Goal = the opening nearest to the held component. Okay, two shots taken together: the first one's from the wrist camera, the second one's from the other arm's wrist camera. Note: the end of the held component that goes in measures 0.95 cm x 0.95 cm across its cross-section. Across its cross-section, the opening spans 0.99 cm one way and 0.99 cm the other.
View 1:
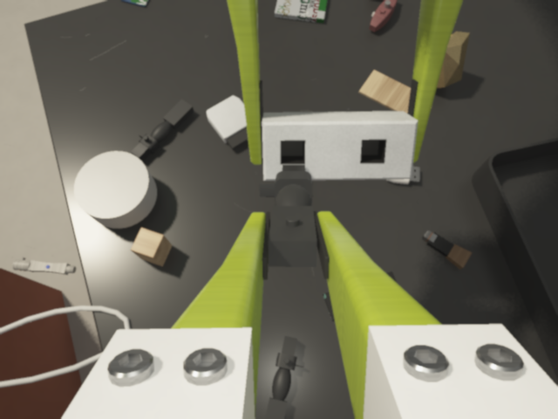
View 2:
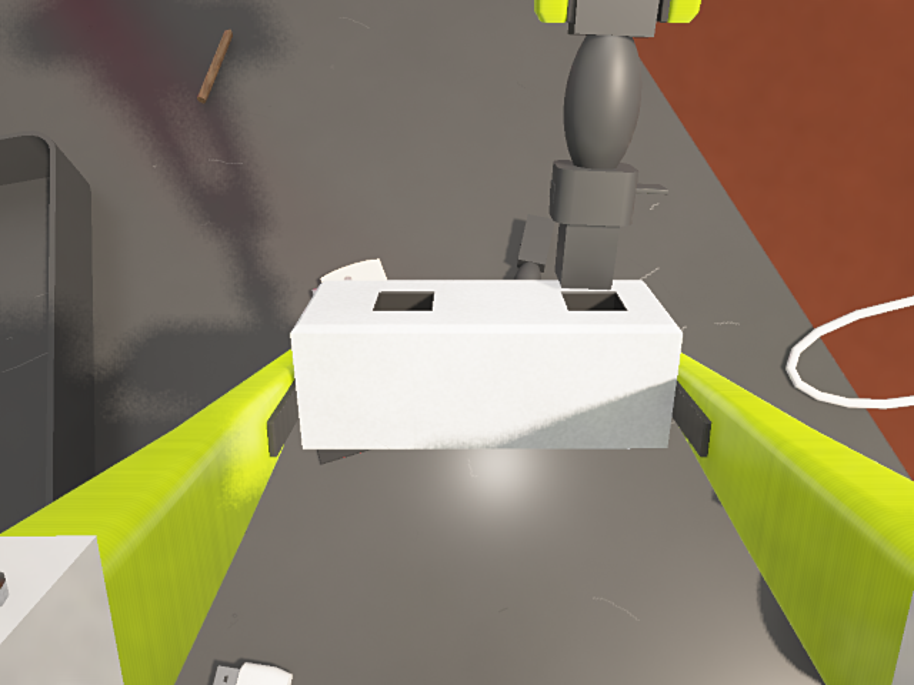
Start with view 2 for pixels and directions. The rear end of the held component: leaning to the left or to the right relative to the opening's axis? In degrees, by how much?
2 deg right
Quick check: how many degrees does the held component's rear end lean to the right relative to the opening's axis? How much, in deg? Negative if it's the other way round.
2
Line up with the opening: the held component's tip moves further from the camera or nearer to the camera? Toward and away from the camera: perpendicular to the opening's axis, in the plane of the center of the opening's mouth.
nearer
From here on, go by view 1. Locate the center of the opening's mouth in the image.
[292, 152]
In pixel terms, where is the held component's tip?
[293, 175]
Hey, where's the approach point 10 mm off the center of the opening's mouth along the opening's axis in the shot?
[293, 159]
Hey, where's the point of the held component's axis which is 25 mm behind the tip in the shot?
[293, 196]
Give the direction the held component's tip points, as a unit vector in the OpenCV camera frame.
[0.03, -0.39, 0.92]
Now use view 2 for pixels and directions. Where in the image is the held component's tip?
[582, 281]
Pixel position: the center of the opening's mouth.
[593, 300]
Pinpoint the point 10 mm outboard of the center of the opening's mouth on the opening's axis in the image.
[597, 246]
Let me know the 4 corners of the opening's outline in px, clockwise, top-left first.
[561, 291], [615, 291], [626, 310], [569, 310]
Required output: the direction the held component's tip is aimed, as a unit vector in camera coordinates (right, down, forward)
[-0.04, 0.92, 0.39]
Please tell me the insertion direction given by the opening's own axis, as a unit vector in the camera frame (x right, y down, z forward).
[0.00, 0.92, 0.39]
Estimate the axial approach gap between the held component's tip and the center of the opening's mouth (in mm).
0.3
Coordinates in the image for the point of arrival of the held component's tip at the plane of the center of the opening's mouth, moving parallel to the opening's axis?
[581, 283]
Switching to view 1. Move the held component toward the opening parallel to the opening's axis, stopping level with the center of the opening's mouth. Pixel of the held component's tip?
[293, 175]
